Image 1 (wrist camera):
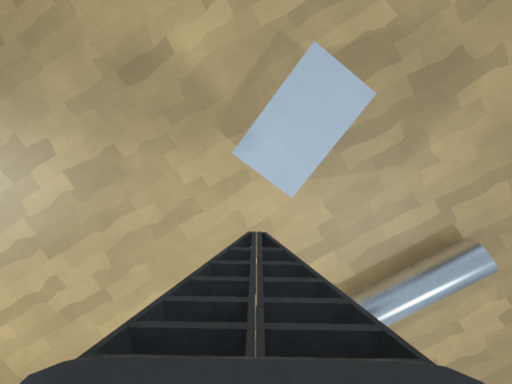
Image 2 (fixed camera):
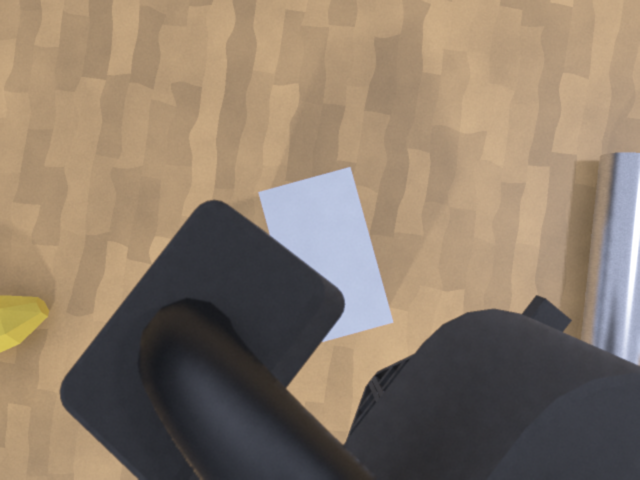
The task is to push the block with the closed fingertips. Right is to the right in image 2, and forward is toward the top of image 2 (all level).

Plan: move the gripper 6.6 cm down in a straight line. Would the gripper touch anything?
No.
